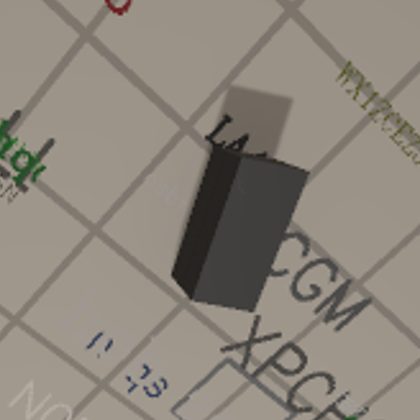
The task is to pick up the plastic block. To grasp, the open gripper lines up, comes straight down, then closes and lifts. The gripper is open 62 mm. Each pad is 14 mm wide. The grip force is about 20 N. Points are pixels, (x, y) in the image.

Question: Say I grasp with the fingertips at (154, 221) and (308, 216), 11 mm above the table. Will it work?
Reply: Yes
